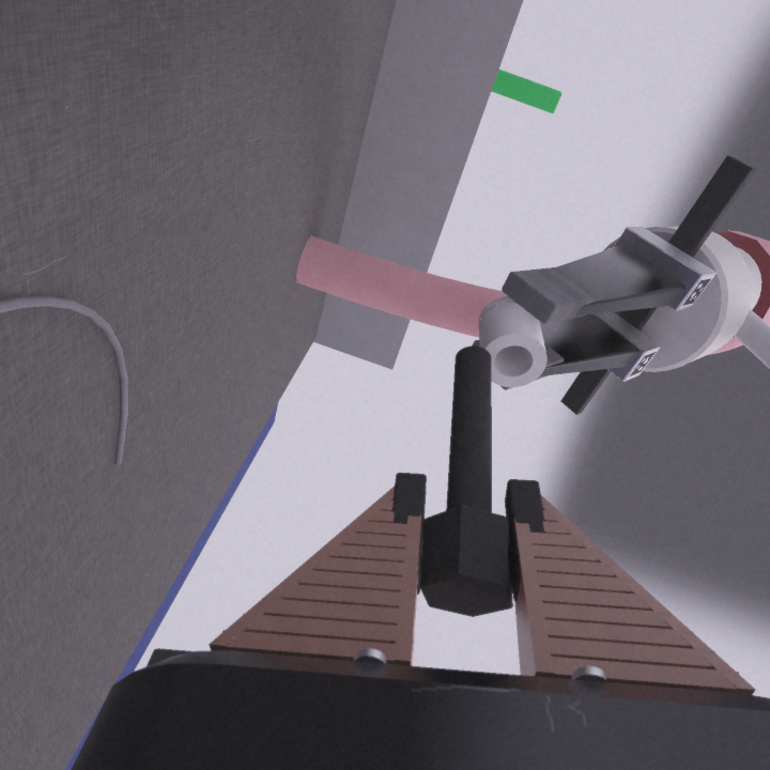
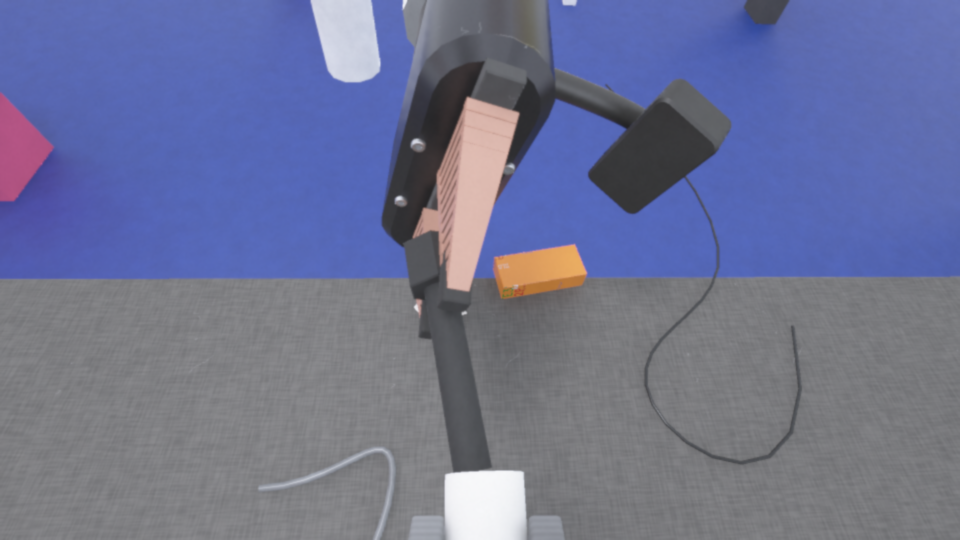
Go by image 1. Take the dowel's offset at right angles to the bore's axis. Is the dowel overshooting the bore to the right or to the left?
left

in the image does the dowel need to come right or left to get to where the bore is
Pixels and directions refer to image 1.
right

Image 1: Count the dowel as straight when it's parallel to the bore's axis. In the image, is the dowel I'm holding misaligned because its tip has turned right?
Yes

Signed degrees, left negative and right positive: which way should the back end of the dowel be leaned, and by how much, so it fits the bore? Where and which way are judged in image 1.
+3°

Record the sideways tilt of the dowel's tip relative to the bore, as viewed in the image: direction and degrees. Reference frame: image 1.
Right, 3°

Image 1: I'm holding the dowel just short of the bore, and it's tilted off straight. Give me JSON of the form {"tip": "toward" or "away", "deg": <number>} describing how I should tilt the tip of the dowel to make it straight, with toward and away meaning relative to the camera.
{"tip": "away", "deg": 10}

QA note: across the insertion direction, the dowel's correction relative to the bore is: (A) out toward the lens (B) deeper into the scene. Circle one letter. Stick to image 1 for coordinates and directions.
B

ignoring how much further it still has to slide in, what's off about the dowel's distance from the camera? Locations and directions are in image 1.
it's too close

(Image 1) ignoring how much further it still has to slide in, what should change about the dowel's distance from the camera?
make it farther
